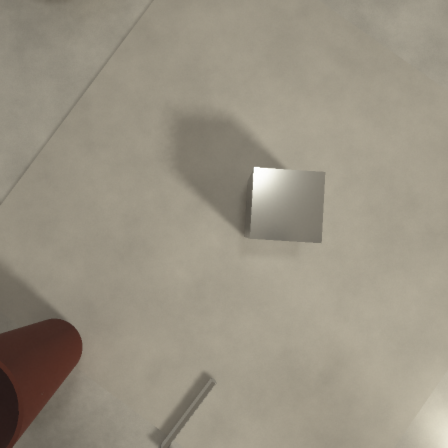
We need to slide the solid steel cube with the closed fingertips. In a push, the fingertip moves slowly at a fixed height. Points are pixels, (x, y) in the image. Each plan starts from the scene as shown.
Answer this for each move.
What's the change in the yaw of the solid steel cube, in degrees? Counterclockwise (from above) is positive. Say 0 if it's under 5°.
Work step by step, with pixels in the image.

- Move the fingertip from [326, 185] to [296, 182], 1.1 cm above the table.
Center of mass: [279, 208]
Looking along the push, its line passes 2.7 cm right of the center of mass.
Pushing on the right turns it counterclockwise.
Answer: 13

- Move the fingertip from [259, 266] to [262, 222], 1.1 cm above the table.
Center of mass: [279, 208]
Looking along the push, its line passes 1.2 cm left of the center of mass.
Pushing on the left turns it clockwise.
Answer: -7

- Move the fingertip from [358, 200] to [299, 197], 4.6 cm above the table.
Center of mass: [279, 208]
Looking along the push, its line passes 0.8 cm right of the center of mass.
Pushing on the right turns it counterclockwise.
Answer: 14

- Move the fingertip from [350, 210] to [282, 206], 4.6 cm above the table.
Center of mass: [279, 208]
The line of the push goes through the center of mass.
That leaves almost no lever to turn it.
Answer: 0

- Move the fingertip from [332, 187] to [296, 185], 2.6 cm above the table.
Center of mass: [279, 208]
Looking along the push, its line passes 2.0 cm right of the center of mass.
Pushing on the right turns it counterclockwise.
Answer: 16
